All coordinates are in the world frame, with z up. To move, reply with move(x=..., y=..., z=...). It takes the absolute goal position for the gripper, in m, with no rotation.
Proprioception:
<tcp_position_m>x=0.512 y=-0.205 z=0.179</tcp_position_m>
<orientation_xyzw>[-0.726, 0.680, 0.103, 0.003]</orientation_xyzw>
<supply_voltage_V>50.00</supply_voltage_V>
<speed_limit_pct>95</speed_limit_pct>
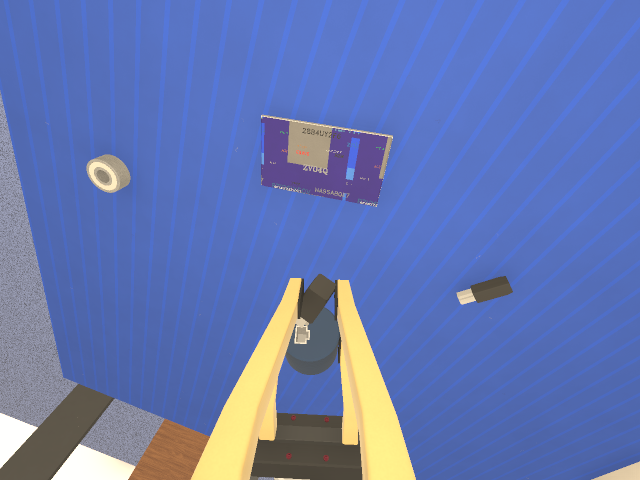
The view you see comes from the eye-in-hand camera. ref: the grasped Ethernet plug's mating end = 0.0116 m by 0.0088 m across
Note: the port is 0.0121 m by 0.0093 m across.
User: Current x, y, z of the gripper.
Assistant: x=0.512 y=-0.205 z=0.179

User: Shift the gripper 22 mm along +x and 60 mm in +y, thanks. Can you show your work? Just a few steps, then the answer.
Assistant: Now at x=0.512 y=-0.205 z=0.179
Move by x=0.022 y=0.060 z=0.000
x: 0.512 + 0.022 = 0.534
y: -0.205 + 0.060 = -0.145
z: 0.179 + 0.000 = 0.179
=> move(x=0.534, y=-0.145, z=0.179)
